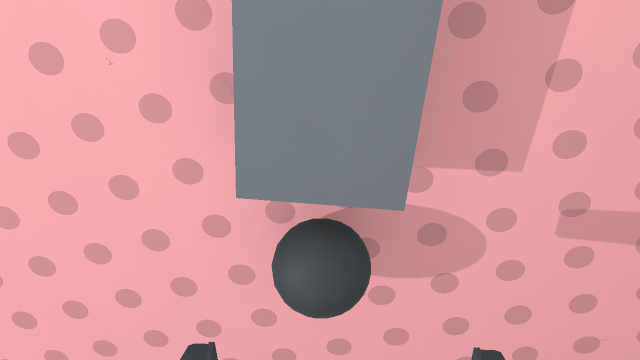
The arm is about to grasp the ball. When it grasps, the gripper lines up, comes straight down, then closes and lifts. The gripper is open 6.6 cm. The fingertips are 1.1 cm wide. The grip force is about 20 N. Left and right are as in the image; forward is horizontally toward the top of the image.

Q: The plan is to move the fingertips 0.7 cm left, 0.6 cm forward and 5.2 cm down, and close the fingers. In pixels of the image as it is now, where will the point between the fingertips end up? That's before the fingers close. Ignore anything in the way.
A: (323, 218)

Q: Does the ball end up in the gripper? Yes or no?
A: No
